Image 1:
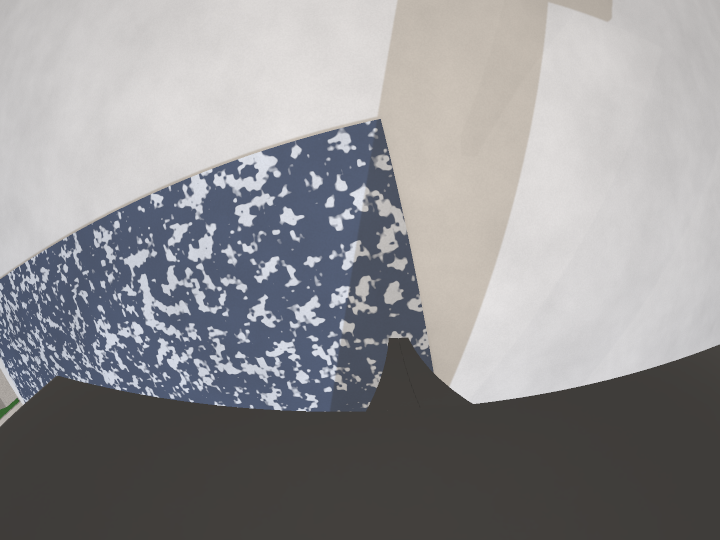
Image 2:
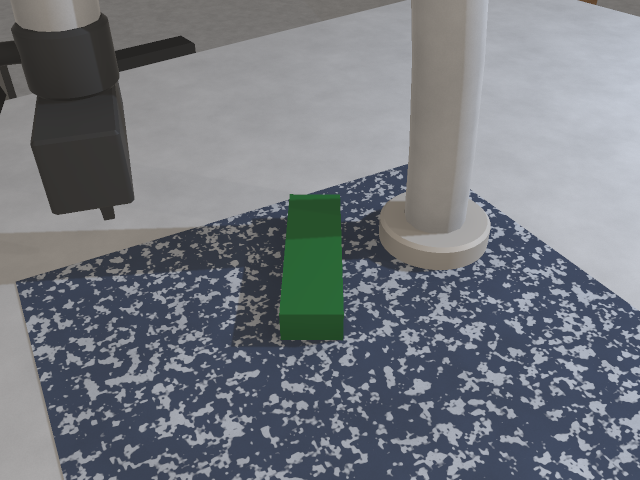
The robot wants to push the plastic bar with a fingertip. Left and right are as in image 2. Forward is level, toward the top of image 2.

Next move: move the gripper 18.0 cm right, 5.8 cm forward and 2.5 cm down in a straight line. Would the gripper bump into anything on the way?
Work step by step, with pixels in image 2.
Path of the gripper's tip: [109, 217] to [344, 202]
Height above the table: 4.2 cm to 1.7 cm
After 13.7 cm, a finger hits the plastic bar at [288, 207].
Answer: Yes
